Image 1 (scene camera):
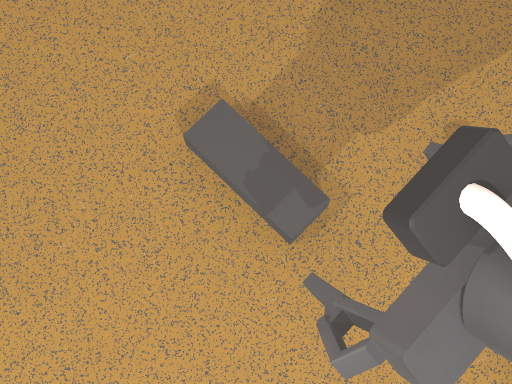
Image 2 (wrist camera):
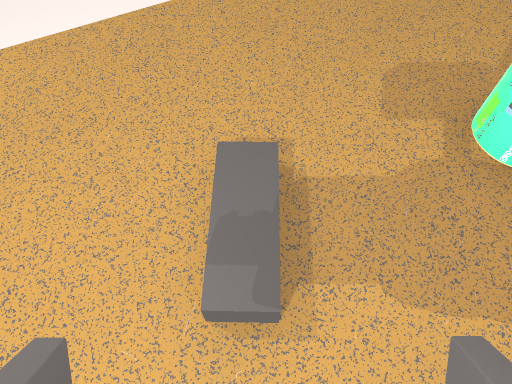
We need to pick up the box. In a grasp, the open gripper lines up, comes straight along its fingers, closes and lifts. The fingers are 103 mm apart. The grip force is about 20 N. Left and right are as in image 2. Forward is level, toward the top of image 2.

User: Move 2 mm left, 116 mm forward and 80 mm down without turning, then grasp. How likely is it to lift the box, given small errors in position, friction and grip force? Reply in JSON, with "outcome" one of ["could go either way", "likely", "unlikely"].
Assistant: {"outcome": "could go either way"}
